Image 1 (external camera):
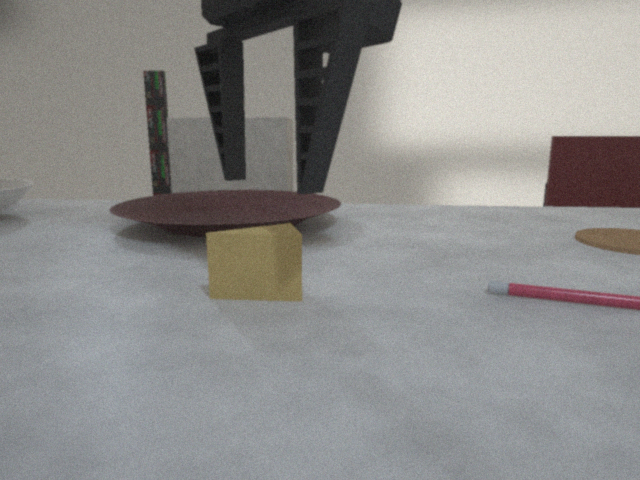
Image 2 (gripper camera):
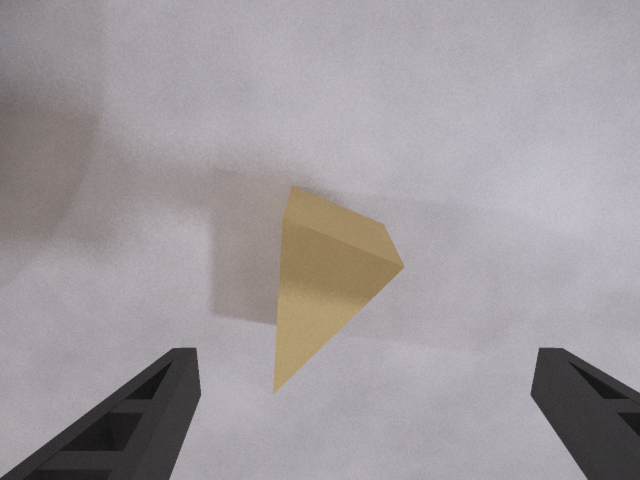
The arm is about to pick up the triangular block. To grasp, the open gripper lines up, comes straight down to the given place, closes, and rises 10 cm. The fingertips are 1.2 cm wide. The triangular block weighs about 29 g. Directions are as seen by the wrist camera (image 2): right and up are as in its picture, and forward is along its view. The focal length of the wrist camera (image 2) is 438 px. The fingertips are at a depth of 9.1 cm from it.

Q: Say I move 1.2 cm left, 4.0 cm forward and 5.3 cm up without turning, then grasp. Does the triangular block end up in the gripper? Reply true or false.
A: false

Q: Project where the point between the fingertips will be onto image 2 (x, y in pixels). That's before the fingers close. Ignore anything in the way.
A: (312, 156)

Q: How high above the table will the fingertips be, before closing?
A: 0.9 cm
